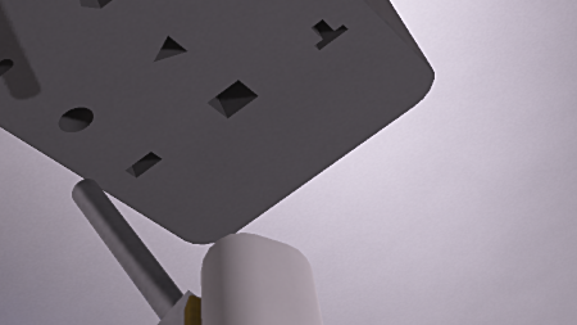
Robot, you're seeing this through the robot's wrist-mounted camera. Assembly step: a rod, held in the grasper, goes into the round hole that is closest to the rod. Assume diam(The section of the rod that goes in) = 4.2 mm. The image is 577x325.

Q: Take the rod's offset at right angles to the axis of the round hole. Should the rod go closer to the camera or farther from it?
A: Closer
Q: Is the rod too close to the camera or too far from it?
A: Too far
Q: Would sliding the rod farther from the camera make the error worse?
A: Yes
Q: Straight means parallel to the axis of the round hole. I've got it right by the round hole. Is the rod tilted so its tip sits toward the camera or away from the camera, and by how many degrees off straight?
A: Tip away from the camera, 18°
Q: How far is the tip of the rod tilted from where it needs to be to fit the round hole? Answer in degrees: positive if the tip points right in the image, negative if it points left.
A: -11°
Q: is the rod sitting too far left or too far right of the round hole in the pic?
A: too far left
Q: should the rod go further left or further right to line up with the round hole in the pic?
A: further right
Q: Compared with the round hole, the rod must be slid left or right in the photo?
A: Right
